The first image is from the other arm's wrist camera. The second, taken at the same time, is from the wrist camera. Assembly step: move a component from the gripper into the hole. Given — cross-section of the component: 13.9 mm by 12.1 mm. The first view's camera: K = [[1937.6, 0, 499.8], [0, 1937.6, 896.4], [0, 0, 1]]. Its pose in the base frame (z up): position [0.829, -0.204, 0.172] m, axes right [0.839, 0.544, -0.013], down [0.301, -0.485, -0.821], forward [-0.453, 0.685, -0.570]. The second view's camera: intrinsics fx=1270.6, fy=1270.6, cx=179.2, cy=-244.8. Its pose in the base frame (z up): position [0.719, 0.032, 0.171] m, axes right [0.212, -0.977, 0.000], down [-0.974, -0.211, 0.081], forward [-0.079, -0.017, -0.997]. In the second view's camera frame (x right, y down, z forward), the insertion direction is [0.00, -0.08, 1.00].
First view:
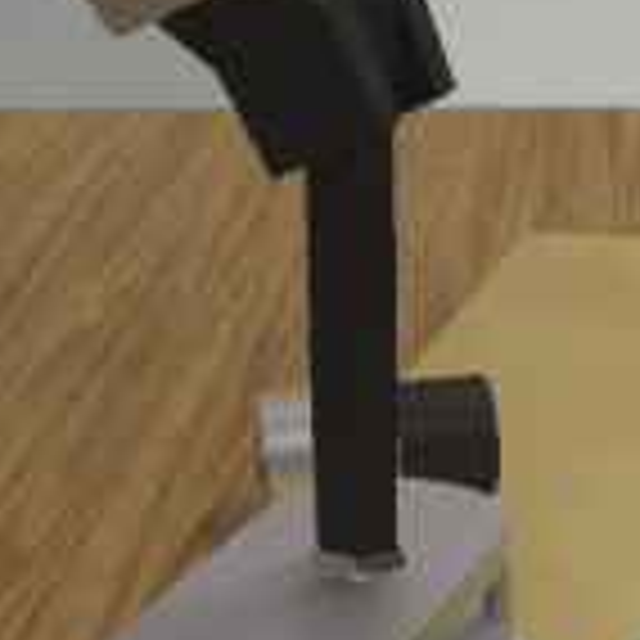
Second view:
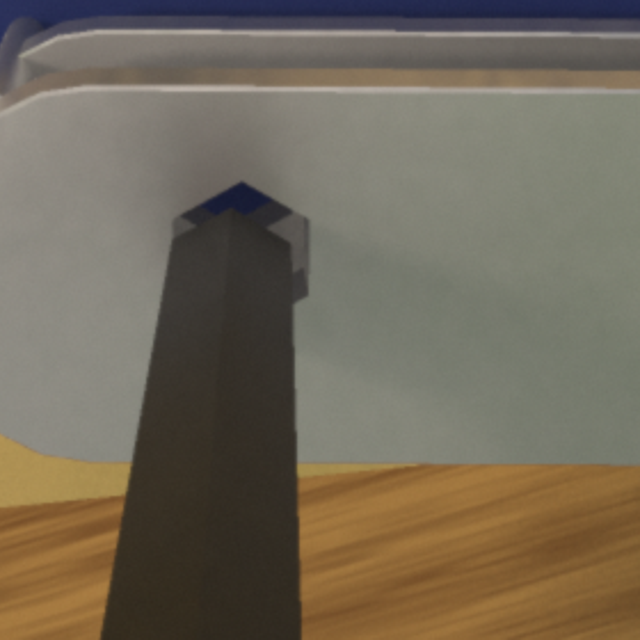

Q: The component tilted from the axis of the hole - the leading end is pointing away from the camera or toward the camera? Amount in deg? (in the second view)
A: Away, 1 deg
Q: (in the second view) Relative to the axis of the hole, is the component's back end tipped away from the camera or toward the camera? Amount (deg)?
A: Toward, 1 deg
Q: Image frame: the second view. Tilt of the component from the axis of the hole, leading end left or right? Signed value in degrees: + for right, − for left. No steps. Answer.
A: 4
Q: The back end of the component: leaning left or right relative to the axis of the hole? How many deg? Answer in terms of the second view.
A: Left, 4 deg
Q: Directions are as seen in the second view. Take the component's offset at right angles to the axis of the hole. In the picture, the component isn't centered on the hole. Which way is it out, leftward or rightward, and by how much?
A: Leftward, 1.2 mm
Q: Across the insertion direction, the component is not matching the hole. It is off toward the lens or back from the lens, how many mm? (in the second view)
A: Back from the lens, 0.7 mm.
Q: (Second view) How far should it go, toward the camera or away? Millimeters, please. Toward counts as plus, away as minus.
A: +0.7 mm
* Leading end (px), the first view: (355, 541)
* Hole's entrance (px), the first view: (358, 558)
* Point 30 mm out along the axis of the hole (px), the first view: (346, 366)
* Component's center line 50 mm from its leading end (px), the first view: (349, 201)
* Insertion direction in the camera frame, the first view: [0.01, 0.82, 0.57]
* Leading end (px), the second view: (231, 274)
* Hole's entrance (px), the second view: (241, 257)
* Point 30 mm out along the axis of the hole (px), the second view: (259, 437)
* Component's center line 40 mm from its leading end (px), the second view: (211, 549)
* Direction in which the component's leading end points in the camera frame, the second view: [0.08, -0.07, 0.99]
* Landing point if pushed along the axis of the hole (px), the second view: (230, 264)
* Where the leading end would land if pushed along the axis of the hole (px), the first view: (356, 554)
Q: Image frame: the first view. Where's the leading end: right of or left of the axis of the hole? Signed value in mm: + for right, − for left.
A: -0.2
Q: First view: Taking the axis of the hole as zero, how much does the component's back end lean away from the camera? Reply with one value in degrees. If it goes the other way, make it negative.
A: 4
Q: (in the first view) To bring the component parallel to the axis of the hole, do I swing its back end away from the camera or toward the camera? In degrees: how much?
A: Toward, 4 deg
